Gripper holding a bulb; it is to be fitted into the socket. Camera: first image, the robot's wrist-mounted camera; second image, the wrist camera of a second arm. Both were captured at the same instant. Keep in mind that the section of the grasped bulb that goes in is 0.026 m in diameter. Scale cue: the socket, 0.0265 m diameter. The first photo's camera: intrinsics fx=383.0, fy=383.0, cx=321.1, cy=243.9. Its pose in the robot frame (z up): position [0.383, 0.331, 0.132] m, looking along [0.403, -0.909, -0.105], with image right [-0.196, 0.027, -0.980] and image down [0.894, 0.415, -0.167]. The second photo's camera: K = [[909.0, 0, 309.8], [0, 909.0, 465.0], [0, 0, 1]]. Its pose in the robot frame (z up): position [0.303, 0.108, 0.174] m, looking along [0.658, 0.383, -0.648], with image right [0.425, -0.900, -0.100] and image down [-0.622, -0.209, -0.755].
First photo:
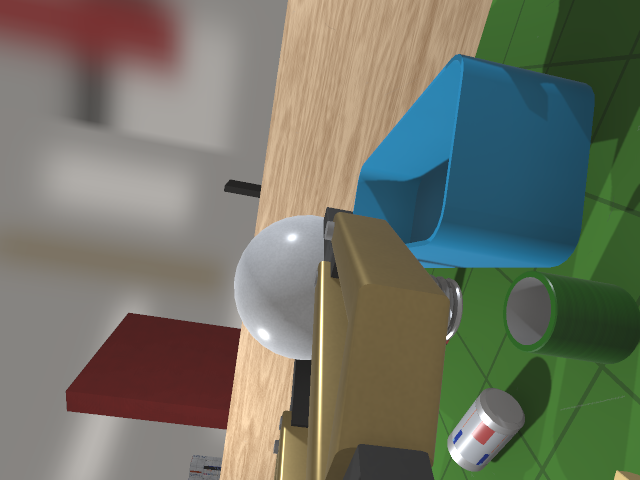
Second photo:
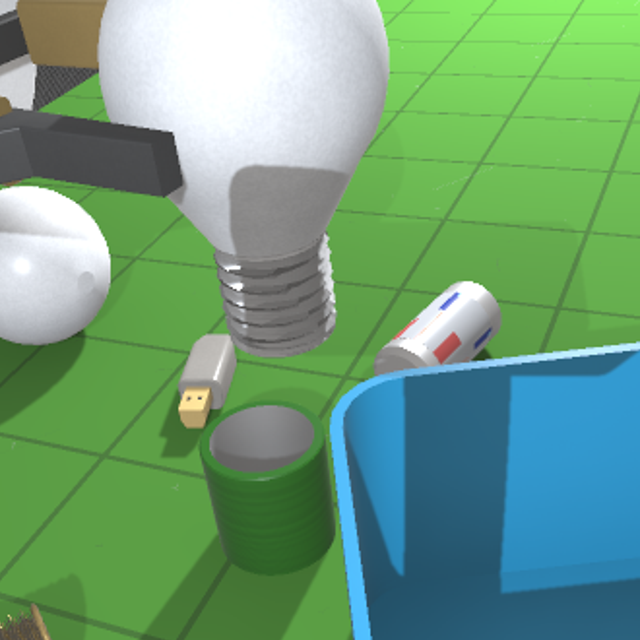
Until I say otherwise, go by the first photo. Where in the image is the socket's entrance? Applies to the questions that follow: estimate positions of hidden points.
[526, 310]
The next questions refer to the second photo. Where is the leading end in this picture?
[283, 329]
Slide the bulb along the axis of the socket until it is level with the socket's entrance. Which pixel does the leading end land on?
[296, 421]
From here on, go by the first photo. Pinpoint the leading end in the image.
[448, 309]
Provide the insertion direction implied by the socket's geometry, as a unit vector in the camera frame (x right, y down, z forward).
[0.98, 0.17, 0.11]
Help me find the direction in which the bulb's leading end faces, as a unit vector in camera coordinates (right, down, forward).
[0.98, 0.18, 0.11]
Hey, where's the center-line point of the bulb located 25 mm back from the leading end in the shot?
[389, 299]
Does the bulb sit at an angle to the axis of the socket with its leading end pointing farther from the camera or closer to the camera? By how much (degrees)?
0°
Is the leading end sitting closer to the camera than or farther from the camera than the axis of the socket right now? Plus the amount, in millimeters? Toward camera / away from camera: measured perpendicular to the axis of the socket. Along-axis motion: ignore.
9.0 mm farther
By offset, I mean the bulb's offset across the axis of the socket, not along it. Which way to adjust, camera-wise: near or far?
Near.
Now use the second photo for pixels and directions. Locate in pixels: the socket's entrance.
[261, 437]
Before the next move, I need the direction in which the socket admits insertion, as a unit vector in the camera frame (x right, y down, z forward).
[0.10, 0.75, 0.65]
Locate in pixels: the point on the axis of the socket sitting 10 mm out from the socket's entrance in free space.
[256, 405]
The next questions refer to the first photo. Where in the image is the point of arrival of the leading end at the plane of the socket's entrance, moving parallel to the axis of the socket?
[511, 319]
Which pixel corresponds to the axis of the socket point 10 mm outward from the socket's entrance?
[502, 306]
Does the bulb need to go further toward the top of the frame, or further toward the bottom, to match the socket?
Further toward the top
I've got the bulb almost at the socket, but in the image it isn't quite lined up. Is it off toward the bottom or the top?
bottom
